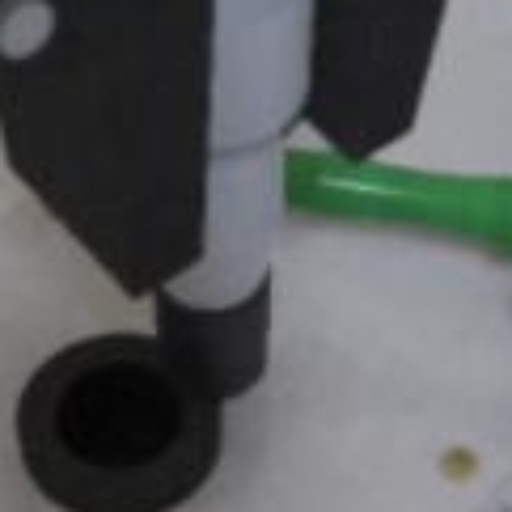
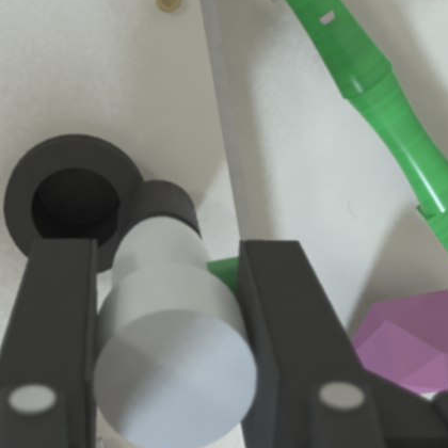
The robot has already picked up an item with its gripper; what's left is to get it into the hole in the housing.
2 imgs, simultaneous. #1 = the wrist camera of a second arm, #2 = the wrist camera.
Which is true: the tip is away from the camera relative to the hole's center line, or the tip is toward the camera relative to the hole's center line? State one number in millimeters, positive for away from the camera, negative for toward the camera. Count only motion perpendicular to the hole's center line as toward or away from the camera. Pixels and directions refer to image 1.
8.1

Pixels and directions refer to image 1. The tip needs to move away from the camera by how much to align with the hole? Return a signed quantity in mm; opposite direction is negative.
-8.1

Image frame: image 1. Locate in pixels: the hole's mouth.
(119, 414)

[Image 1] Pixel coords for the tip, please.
(213, 359)

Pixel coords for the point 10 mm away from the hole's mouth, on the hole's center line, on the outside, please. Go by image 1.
(114, 370)

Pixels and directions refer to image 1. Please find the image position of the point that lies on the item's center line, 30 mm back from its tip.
(210, 207)

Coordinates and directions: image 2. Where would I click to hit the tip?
(156, 215)

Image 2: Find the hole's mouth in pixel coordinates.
(76, 210)

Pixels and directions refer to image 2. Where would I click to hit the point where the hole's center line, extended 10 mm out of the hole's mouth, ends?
(74, 229)

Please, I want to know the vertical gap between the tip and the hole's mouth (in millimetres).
0.2 mm

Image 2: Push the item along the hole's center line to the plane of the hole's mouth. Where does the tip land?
(156, 215)

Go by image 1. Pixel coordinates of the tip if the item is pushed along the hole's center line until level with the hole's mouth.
(213, 359)
